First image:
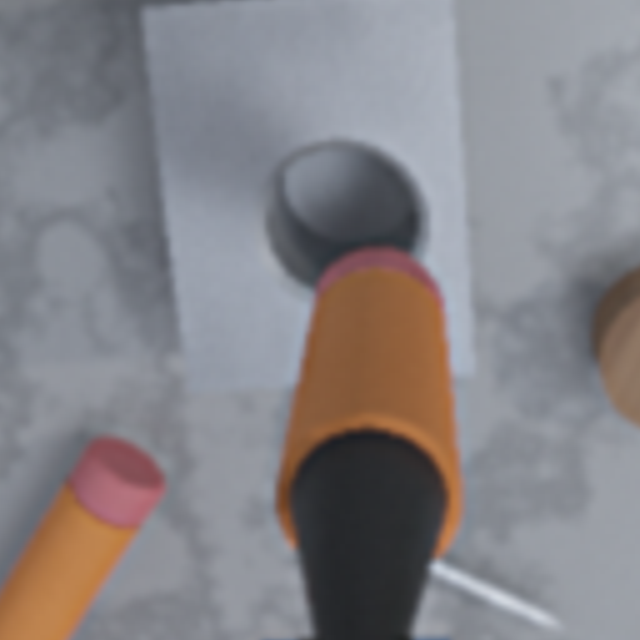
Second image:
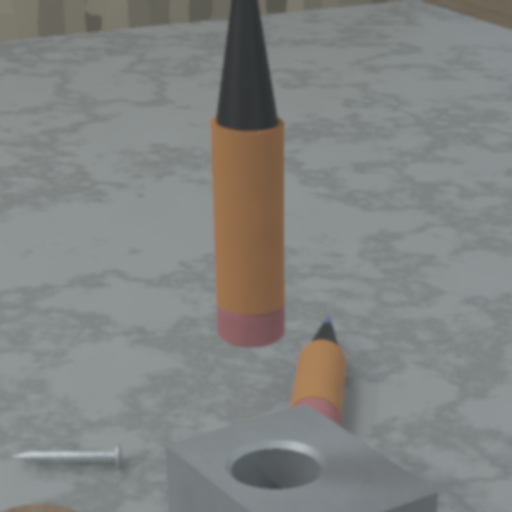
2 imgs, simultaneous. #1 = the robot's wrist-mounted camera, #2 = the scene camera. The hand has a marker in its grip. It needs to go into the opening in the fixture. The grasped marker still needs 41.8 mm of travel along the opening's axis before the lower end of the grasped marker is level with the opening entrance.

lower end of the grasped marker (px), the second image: (251, 334)
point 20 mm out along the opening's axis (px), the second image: (275, 401)
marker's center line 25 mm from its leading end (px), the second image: (249, 246)
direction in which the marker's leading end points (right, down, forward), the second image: [-0.06, 0.83, 0.55]
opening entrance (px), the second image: (276, 464)
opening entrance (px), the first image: (341, 226)
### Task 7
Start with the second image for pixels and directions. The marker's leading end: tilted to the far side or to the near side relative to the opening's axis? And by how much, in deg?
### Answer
1.5 degrees to the far side
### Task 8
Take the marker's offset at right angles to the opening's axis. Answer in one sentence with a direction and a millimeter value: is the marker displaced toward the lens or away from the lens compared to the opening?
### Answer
It is displaced 3.6 mm toward the lens.
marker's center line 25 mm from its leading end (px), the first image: (375, 378)
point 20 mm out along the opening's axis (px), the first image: (334, 263)
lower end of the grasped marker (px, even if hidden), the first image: (378, 311)
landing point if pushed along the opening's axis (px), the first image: (386, 225)
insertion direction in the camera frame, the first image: [0.00, -0.37, 0.93]
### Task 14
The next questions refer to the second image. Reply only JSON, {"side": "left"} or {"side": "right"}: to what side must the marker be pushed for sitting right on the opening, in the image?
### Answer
{"side": "right"}
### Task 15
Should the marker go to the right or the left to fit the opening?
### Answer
It should go to the right.
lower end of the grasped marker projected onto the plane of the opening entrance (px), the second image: (253, 470)
